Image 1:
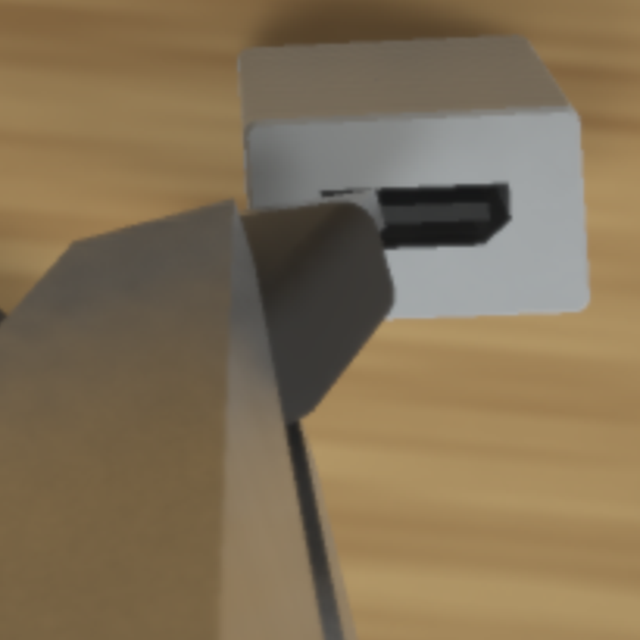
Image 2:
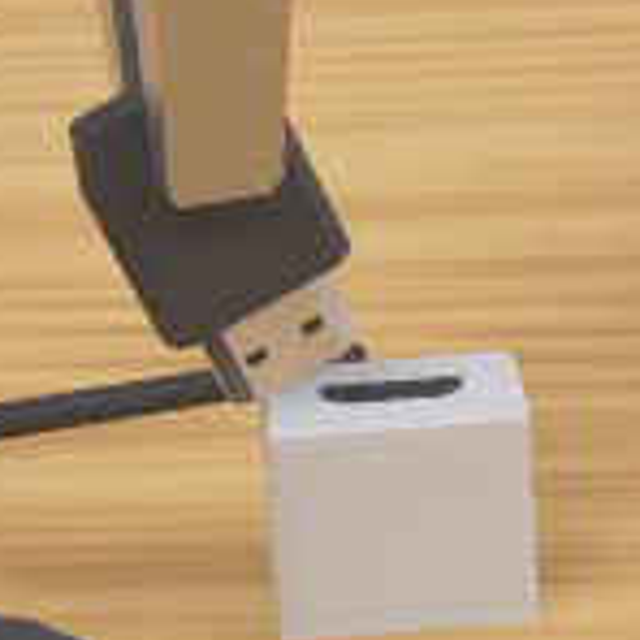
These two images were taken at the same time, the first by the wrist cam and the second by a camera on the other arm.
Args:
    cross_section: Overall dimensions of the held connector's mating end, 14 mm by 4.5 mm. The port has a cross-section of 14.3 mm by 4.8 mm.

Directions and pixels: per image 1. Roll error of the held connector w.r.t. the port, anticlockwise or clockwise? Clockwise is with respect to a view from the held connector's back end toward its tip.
anticlockwise

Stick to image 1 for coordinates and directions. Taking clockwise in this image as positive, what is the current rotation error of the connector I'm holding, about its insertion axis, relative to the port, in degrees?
-13°

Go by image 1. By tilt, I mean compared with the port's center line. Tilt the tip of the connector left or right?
Left

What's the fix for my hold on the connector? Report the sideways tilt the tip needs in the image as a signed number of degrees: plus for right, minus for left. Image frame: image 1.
-21°
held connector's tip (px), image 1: (297, 231)
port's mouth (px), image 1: (416, 217)
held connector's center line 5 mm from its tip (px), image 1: (275, 253)
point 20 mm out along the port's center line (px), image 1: (449, 317)
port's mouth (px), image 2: (392, 390)
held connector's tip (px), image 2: (297, 371)
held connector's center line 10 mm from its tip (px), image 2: (252, 285)
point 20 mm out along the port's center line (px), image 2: (382, 198)
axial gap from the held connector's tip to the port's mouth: 2.8 mm
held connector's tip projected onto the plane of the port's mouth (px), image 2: (298, 397)
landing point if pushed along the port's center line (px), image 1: (295, 218)

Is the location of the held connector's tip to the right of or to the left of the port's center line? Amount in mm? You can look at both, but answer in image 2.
9.1 mm left

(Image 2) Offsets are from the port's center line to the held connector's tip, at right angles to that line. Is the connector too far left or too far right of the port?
left
